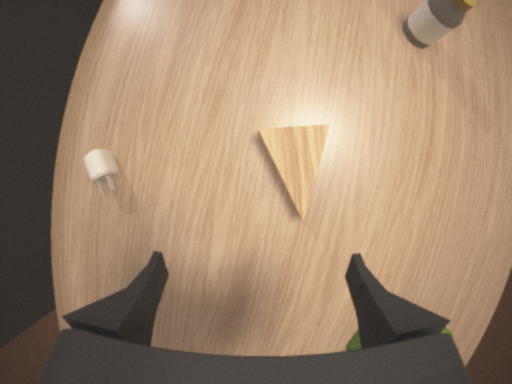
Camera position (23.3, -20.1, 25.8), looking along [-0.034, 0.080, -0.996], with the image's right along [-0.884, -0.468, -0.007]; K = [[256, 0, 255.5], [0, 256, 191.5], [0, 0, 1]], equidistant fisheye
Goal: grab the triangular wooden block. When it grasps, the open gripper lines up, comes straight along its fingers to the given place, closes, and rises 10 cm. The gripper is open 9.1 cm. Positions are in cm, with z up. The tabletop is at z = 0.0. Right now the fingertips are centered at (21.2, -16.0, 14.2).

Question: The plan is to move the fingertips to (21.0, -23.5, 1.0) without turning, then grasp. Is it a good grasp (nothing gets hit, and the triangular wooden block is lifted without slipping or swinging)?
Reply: Yes.

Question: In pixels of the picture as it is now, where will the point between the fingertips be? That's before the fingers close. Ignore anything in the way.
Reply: (294, 149)

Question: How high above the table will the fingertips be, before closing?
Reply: 1.0 cm
